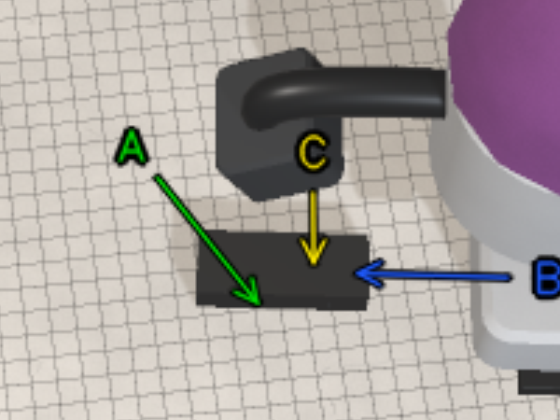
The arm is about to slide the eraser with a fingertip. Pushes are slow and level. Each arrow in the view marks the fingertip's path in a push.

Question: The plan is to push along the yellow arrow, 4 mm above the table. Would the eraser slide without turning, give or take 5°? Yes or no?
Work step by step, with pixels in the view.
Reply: The push goes from (313, 192) to (313, 262).
In the view, it goes mostly down.
The center of mass is at (282, 270).
The push's line passes right of the center of mass.
Pushing down, right of the center of mass, turns it clockwise.
Answer: No
